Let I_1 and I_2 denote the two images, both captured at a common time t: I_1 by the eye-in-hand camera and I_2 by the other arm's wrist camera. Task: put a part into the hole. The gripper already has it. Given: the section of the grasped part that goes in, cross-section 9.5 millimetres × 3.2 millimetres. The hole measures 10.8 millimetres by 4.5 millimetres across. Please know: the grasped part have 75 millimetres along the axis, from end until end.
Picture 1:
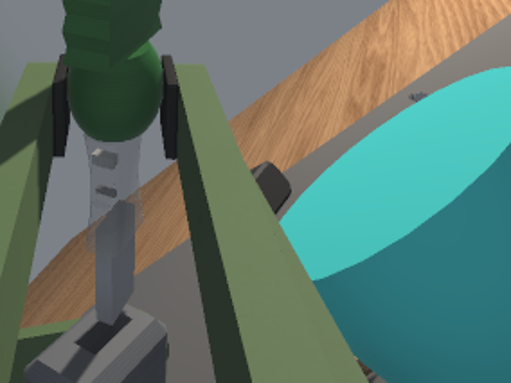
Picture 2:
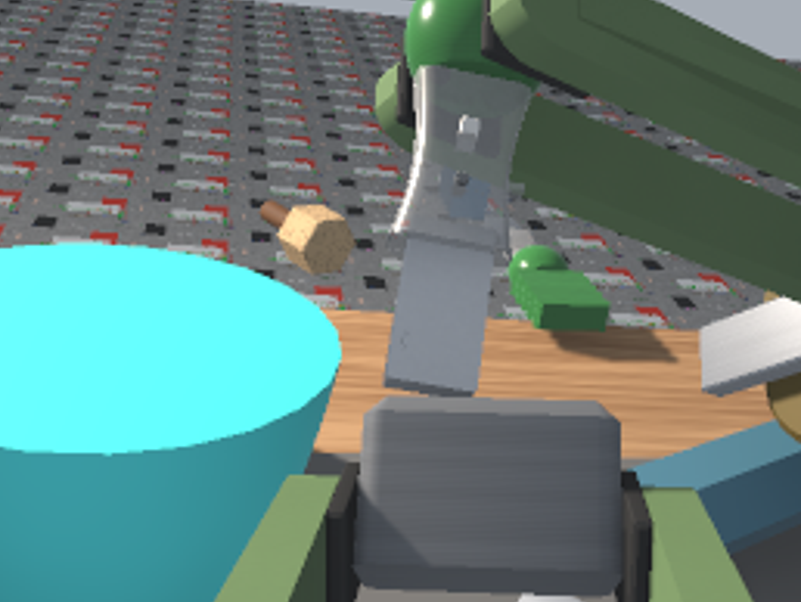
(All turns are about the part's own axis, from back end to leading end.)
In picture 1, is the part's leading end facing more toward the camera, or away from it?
Away

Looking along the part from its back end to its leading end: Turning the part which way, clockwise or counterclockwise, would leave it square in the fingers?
Counterclockwise
